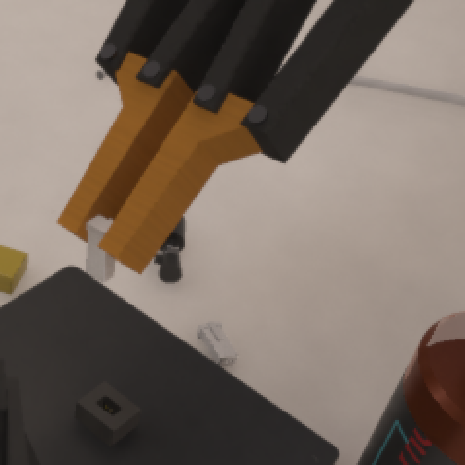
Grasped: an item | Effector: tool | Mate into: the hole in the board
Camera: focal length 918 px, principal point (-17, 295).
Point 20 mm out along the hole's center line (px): (117, 362)
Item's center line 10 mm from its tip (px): (101, 245)

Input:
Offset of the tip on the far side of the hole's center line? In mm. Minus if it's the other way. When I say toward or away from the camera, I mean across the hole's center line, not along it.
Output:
-3

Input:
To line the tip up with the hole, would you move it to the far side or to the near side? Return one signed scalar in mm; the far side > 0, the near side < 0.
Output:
3
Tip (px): (99, 274)

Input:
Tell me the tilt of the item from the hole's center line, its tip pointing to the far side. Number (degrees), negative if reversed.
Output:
-2.2

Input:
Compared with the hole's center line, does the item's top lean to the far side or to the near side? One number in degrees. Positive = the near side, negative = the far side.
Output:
-2.2

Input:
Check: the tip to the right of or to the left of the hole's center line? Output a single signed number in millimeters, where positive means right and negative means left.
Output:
-9
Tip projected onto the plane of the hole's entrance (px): (78, 407)

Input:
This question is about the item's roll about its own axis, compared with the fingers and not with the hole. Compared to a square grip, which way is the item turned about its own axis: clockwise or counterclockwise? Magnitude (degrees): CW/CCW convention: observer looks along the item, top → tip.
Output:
Can't tell exactly from this view: probably between 23.0° clockwise and 5.0° counterclockwise. I'd look again from closer, or from another side.
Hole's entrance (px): (109, 405)
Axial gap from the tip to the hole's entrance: 57 mm
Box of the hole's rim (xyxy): [95, 395, 122, 416]

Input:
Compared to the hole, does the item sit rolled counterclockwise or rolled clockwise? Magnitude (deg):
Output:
Hard to tell from this view: probably between 17.0° clockwise and 11.0° counterclockwise. I'd look again from closer, or from another side.
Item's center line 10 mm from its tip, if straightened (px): (103, 246)
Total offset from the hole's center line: 10 mm
